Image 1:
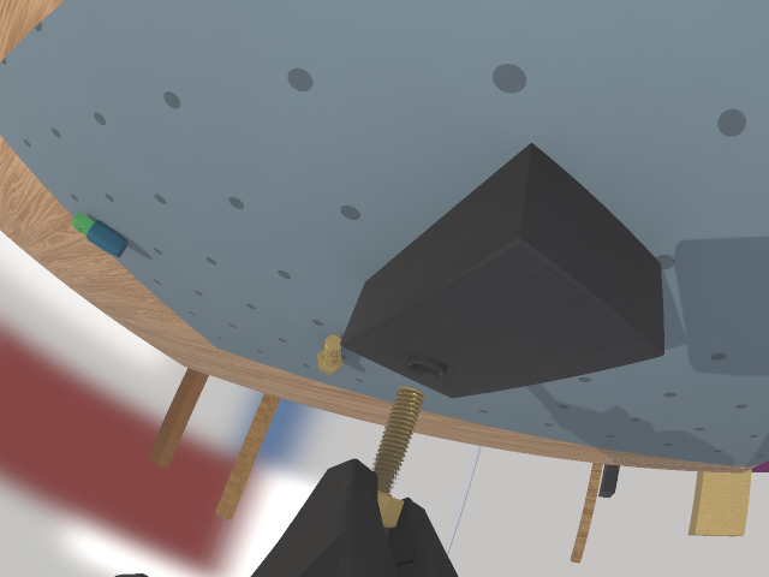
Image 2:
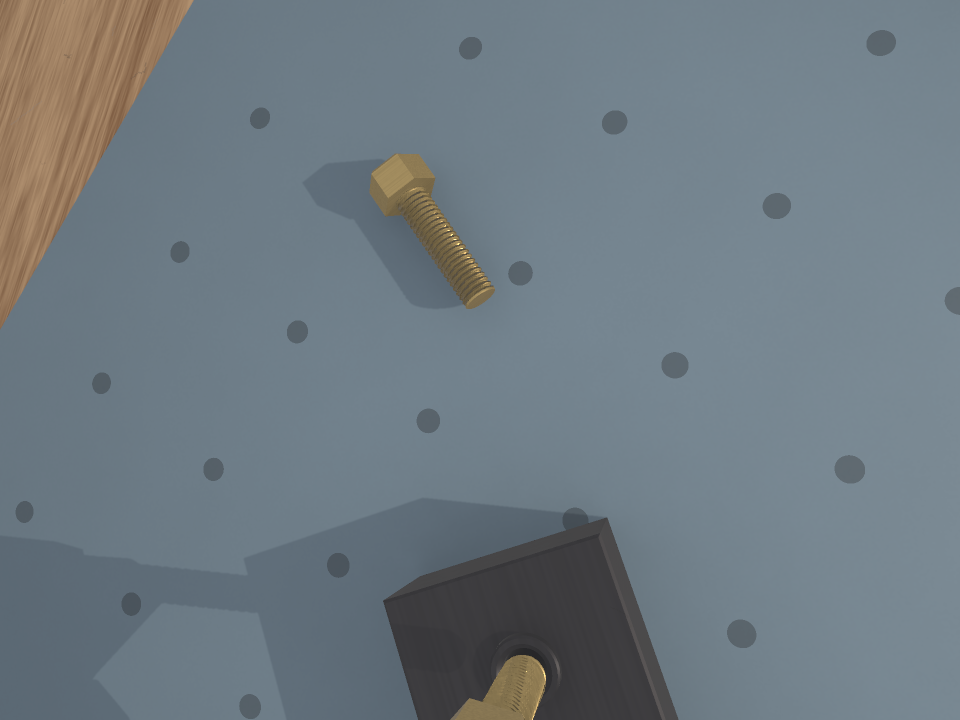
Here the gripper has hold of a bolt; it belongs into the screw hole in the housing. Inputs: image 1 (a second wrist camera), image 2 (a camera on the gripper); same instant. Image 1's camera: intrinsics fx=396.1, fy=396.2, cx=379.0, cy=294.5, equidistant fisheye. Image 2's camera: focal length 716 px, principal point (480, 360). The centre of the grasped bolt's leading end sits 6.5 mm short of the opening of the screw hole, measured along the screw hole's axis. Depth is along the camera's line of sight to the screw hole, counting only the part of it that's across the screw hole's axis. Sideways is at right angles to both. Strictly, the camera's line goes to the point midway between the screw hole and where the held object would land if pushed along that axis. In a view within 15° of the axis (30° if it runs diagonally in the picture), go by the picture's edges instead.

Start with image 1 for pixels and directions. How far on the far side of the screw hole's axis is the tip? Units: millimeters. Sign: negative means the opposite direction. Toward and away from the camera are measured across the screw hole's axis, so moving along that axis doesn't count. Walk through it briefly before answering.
Image 1: tip at (411, 391), screw hole at (424, 371)
Image 2: tip at (523, 677), screw hole at (524, 673)
Let g be the gap along the axis, d the offset away from image 1's camera, and s the offset to the right in image 1
s ≈ -1.8 mm
In image 1 it looks 6.3 mm out along the axis: 0.95 g + 0.31 d = 6.3
In image 2 it looks 0.3 mm across the axis (right is positive): -0.95 d - 0.31 s = 0.3
Solving: g = 6.5 mm, d = 0.3 mm
=> 0.3
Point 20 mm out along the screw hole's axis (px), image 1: (403, 439)
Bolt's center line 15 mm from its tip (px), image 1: (394, 442)
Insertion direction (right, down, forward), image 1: [0.32, -0.84, 0.45]
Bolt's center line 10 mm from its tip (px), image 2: (513, 699)
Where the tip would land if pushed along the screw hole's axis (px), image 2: (529, 665)
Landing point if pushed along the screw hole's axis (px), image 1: (418, 369)
